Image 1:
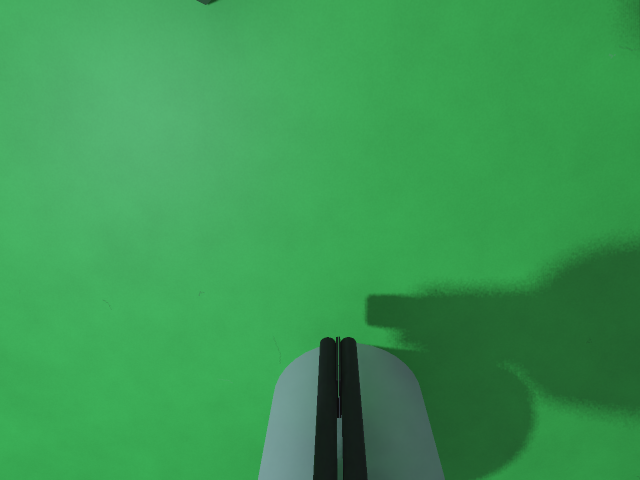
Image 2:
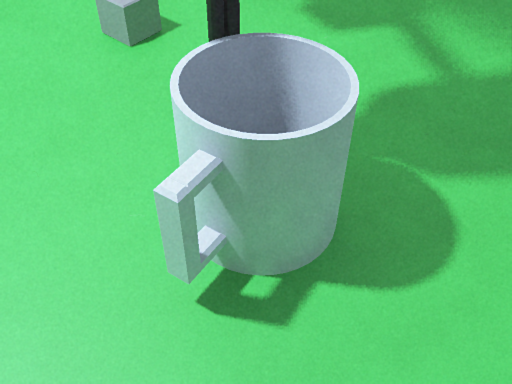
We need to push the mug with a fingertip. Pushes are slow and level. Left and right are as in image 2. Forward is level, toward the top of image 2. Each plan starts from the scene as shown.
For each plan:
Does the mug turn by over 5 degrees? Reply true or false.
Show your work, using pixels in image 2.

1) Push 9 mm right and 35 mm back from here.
Center of mass: [255, 171]
Path: [226, 95] to [241, 134]
The line of the push goes through the center of mass.
That leaves almost no lever to turn it.
Answer: false

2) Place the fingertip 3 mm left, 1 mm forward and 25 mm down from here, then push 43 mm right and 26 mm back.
Center of mass: [255, 171]
Path: [221, 128] to [295, 158]
Looking along the push, its line passes 44 mm left of the center of mass.
Pushing on the left turns it clockwise.
Answer: true

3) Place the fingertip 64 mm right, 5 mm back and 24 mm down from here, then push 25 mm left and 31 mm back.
Center of mass: [255, 171]
Path: [333, 134] to [293, 170]
The line of the push goes through the center of mass.
That leaves almost no lever to turn it.
Answer: false
